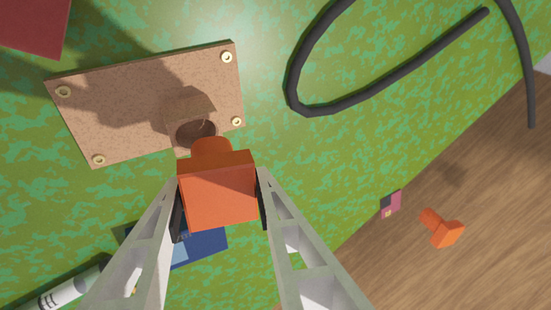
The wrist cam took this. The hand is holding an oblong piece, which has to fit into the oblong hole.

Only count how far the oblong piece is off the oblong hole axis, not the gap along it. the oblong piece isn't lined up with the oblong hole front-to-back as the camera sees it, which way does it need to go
forward, toward the camera
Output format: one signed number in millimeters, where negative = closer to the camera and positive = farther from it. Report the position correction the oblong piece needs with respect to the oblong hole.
-4.7
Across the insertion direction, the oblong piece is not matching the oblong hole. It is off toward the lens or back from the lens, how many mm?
Back from the lens, 4.7 mm.
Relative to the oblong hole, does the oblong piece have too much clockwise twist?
Yes.
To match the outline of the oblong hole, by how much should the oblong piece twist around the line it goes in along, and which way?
Anticlockwise, 4°.
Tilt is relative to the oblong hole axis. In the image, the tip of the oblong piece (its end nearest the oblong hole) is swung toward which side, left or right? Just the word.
right
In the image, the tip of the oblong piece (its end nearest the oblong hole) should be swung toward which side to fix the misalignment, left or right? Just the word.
left
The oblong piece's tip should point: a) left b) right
a
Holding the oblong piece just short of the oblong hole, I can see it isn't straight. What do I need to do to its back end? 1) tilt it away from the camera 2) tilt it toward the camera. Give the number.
1
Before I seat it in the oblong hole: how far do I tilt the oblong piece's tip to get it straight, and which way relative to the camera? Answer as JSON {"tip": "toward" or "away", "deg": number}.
{"tip": "toward", "deg": 8}
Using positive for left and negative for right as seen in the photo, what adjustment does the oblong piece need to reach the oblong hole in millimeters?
+3.4 mm
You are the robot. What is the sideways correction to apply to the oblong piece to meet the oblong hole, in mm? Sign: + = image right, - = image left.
-3.4 mm
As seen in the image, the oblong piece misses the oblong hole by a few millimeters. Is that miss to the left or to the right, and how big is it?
To the right, 3.4 mm
